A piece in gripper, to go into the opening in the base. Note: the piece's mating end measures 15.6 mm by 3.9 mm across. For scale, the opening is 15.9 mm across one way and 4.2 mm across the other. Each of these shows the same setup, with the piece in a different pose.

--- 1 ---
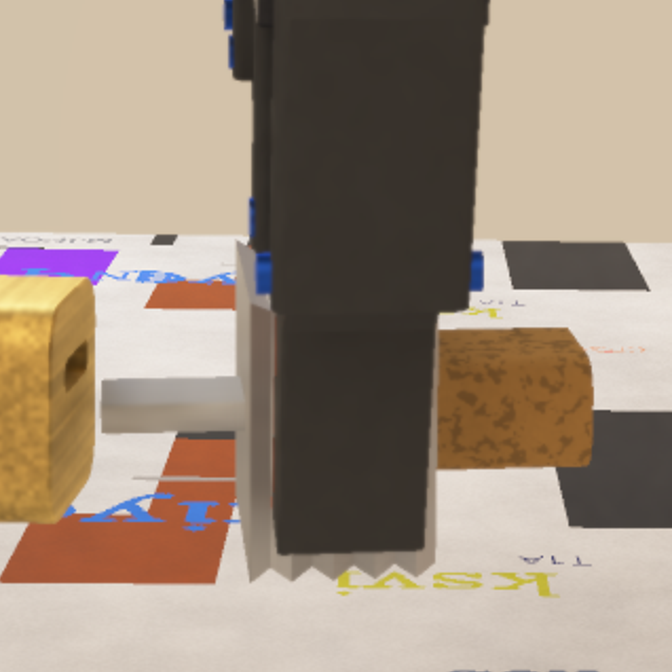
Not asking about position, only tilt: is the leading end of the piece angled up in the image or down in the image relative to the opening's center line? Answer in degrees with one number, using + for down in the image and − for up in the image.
2.7

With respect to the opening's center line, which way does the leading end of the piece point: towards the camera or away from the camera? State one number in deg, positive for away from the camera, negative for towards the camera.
-9.2

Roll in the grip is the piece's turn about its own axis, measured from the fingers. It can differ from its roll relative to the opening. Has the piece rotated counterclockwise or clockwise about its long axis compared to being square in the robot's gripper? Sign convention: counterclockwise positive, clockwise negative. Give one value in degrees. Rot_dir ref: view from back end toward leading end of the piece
-12.9

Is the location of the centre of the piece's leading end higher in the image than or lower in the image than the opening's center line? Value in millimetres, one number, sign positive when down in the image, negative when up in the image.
5
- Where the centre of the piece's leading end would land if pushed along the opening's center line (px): (82,405)
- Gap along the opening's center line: 2 mm

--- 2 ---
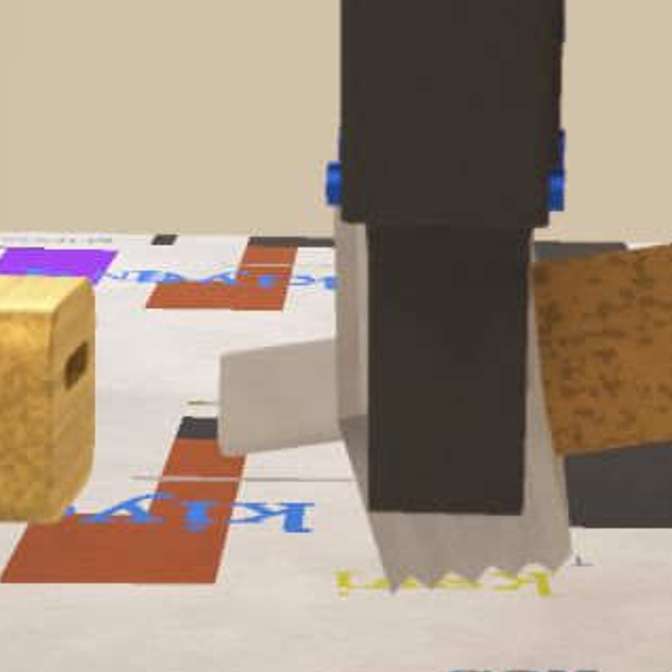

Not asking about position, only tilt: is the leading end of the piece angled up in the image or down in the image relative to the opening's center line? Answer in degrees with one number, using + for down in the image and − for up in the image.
9.5

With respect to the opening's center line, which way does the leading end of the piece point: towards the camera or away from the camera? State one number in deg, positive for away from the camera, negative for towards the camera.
3.7

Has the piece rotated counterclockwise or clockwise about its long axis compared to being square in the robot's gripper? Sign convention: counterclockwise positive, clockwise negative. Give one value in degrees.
29.3

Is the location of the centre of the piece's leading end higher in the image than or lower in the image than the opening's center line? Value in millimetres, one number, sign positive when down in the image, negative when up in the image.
4
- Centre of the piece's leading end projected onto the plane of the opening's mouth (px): (75,401)
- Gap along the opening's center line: 18 mm
